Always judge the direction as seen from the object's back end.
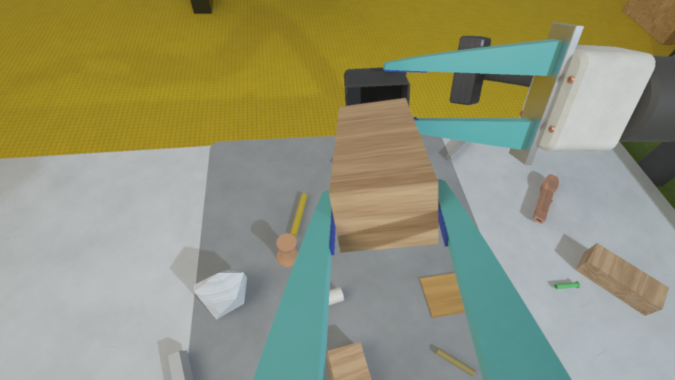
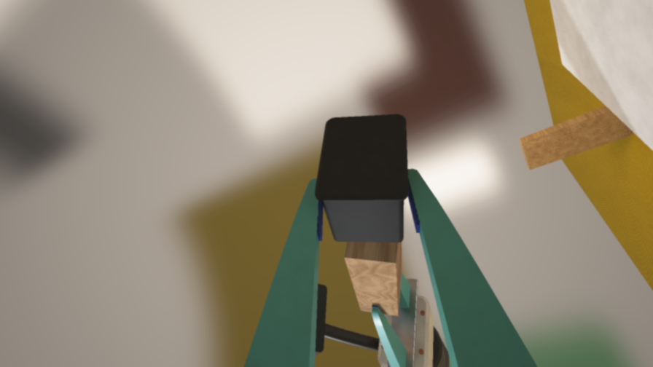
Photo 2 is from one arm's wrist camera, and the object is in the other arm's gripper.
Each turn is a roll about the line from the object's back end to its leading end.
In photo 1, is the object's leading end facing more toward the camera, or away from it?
Away

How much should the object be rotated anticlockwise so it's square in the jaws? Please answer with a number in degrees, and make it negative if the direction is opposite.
0
